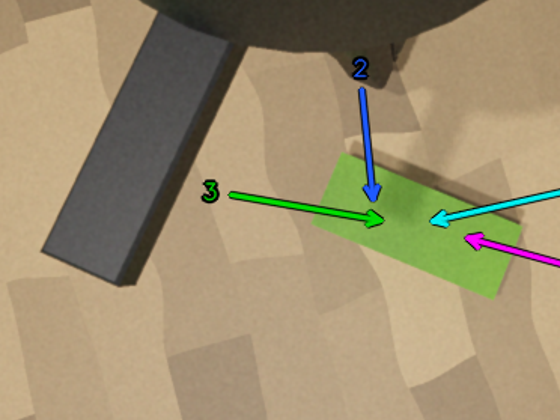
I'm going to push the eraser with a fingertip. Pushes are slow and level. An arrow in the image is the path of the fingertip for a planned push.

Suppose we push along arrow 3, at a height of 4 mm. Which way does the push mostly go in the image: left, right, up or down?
right

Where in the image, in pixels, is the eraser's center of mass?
[416, 226]

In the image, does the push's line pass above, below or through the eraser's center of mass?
Through it

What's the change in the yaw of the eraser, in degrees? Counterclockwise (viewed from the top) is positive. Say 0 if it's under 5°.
0
